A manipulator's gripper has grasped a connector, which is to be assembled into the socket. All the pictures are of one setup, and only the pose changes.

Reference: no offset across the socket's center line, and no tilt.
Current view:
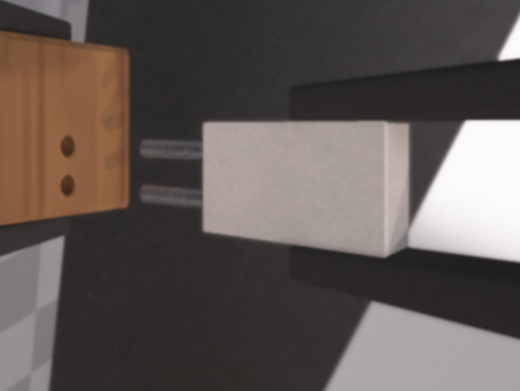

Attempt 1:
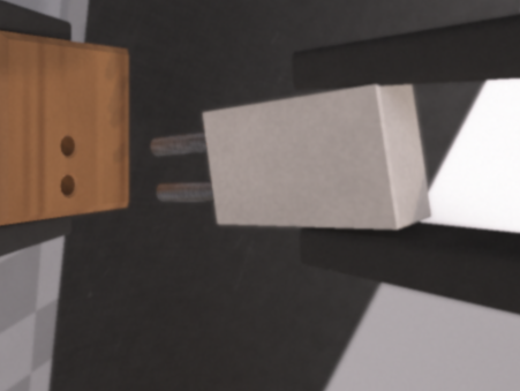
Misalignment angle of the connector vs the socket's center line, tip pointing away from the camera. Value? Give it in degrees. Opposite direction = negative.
9

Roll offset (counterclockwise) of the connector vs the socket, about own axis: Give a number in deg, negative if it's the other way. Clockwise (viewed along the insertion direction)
4

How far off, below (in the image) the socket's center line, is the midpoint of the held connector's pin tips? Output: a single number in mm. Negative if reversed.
0

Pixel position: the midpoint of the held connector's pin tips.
[159, 169]

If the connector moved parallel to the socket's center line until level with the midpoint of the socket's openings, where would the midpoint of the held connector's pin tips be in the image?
[70, 164]

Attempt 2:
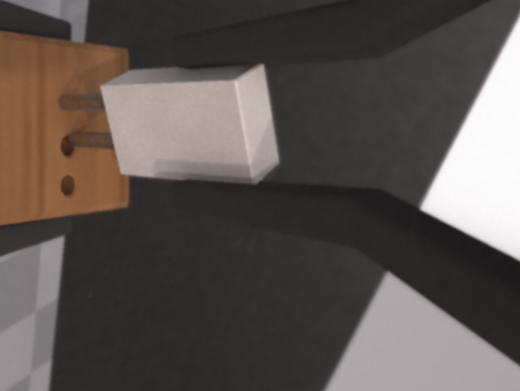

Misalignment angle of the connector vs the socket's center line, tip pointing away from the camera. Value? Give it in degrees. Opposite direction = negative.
0

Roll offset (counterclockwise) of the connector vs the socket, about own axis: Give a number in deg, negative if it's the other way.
21

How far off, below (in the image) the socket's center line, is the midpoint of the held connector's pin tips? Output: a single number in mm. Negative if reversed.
-9

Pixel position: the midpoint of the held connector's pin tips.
[68, 120]

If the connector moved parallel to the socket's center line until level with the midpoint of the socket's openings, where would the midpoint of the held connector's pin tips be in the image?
[67, 120]
